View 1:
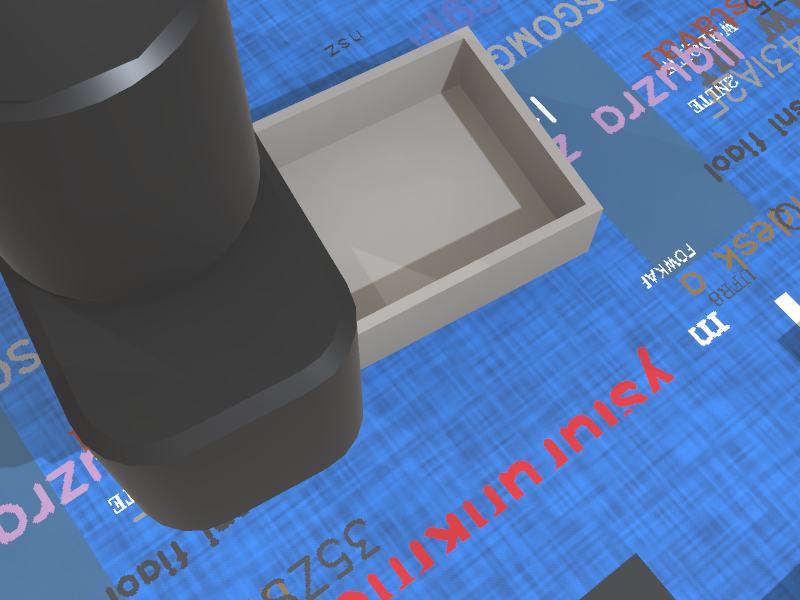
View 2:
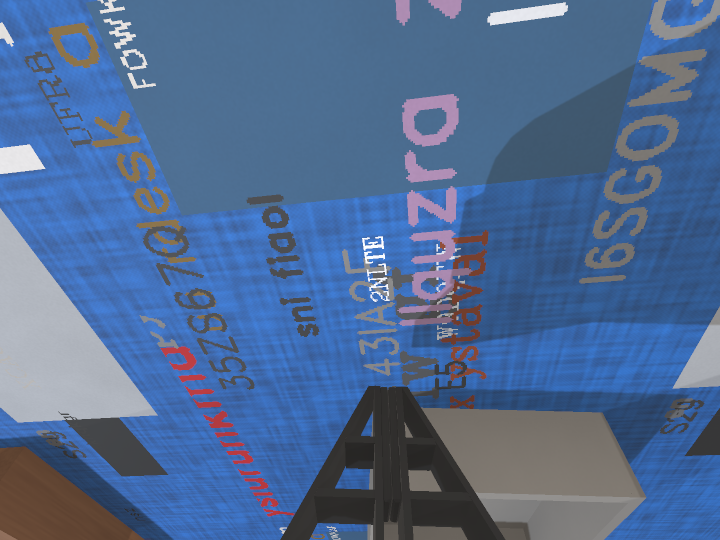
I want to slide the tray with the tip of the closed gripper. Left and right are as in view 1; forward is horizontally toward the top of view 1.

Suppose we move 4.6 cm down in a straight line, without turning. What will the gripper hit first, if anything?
The table
